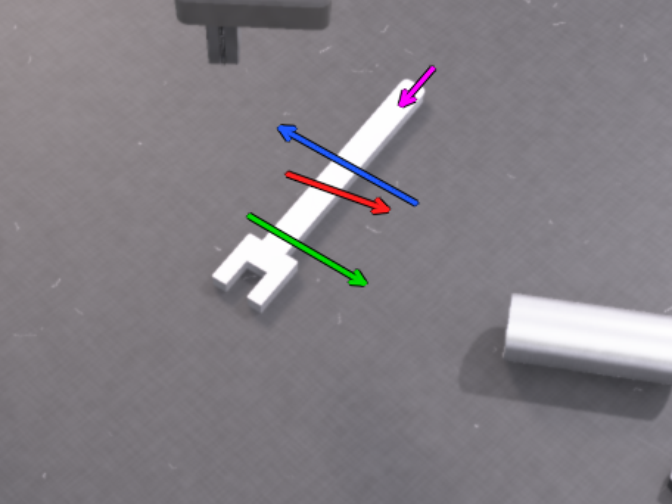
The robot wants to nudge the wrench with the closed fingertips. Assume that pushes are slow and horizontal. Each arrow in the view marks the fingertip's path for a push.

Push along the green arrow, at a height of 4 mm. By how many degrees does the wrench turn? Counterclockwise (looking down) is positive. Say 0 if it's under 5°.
39

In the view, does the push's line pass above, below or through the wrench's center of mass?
Below it

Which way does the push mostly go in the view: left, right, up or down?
right

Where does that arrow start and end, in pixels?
From [249, 216] to [363, 282]
